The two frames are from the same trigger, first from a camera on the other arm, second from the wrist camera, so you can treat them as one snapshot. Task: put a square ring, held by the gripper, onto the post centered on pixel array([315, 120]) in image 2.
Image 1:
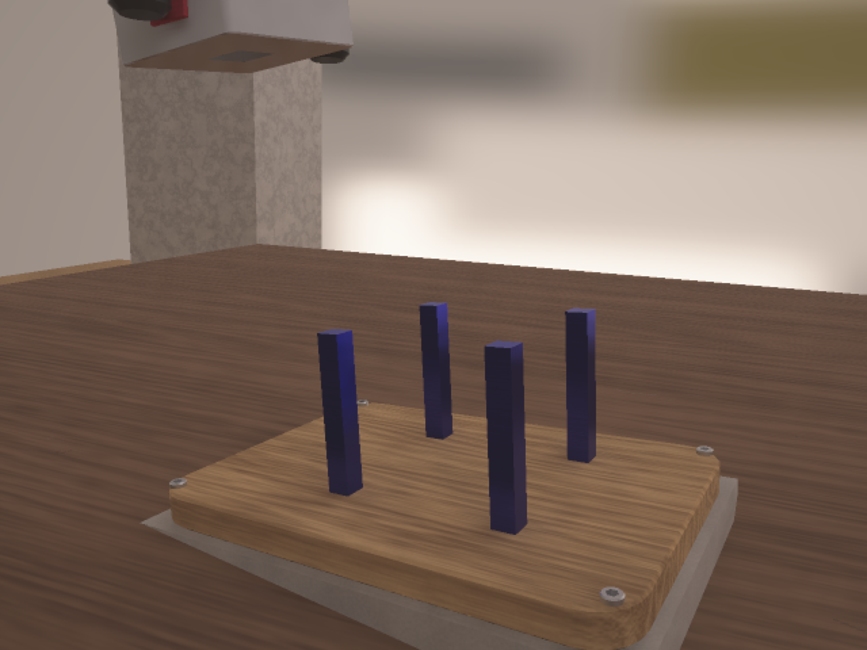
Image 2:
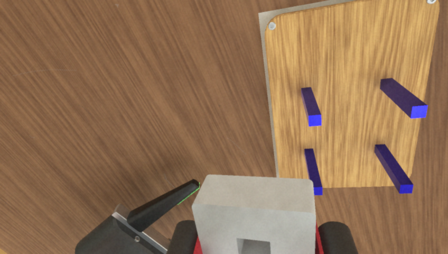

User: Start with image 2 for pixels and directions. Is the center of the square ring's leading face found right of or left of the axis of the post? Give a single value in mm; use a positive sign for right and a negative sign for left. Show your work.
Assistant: Leading end at [259, 216], post at [315, 120]
Gap along the axis ≈ 65.6 mm
Pushed straight on, it lands at [265, 129]
Its miss has a component of 50.4 px left
Scale that way ≈ 1.84 px/mm
Offset = 50.4 / 1.84 = 27.4 mm
Answer: -27.4
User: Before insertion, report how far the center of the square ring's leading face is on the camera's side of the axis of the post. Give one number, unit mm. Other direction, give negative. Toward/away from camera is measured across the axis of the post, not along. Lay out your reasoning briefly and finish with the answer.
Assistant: Image 2: leading end at [259, 216], post at [315, 120]
Image 1: leading end at [241, 56], post at [334, 331]
Let g be the gap along the axis, d the offset away from image 2's camera, and s the offset to the right in image 2
s ≈ -27.5 mm
In image 2 it looks 27.5 mm out along the axis: 0.46 g + 0.87 d + 0.17 s = 27.5
In image 1 it looks 60.6 mm out along the axis: 0.98 g - 0.11 d + 0.14 s = 60.6
Solving: g = 66.0 mm, d = 2.1 mm
Answer: -2.1
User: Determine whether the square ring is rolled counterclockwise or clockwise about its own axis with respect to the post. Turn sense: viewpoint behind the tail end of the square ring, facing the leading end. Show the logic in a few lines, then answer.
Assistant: Across its leading end, its midline runs from [212, 212] to [312, 221]
Matched to the post, that would run from [213, 214] to [312, 219]
So it's rolled about 3° clockwise
Answer: clockwise
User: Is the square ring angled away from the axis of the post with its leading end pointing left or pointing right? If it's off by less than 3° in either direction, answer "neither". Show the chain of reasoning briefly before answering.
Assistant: Leading end at [259, 216]
10 mm back along its center line: [256, 239]
If it were straight, that would be at [258, 240]
The difference has a component of 2.2 px left
At about 3.07 px/mm, that's 2.2 / 3.07 = 0.7 mm
Its tail end leans asin(0.7 / 10) = 4° that way, so its leading end points right
Answer: right
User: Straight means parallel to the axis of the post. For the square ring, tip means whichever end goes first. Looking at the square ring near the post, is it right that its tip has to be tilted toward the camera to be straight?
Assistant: Yes
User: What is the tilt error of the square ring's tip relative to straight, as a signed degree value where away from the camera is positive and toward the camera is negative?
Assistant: +2°
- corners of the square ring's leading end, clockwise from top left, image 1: [120, 67], [230, 32], [357, 46], [249, 73]
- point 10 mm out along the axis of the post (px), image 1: [332, 294]
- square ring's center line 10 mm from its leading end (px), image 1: [233, 7]
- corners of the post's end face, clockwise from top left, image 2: [308, 115], [321, 114], [321, 125], [308, 126]
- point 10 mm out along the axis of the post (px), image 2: [317, 129]
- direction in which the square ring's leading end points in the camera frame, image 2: [0.24, -0.44, 0.86]
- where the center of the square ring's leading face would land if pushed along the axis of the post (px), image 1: [268, 353]
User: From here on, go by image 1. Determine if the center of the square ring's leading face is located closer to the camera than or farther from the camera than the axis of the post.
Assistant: closer
